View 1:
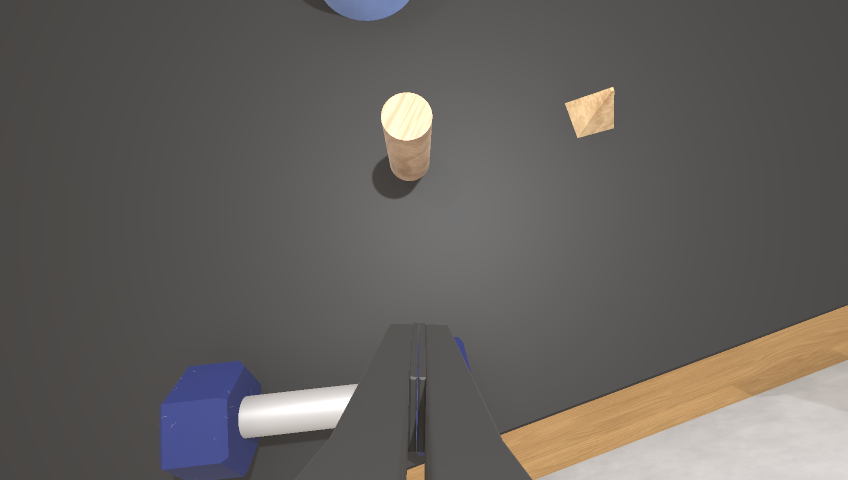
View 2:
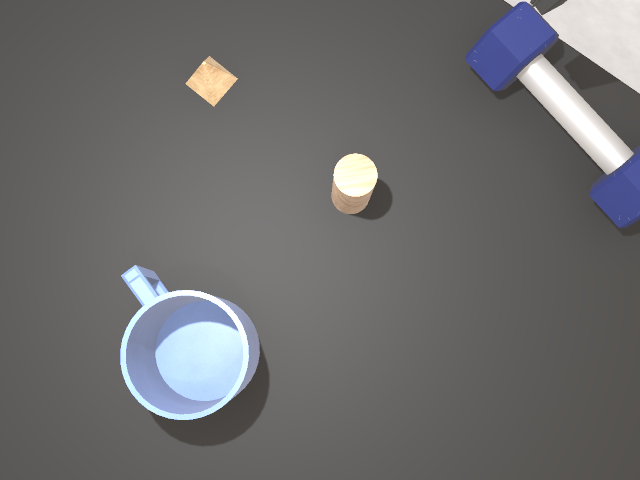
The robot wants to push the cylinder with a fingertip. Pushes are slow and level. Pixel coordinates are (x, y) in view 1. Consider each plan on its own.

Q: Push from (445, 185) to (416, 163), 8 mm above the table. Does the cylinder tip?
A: No.

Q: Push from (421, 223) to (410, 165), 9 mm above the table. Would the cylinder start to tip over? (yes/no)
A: no
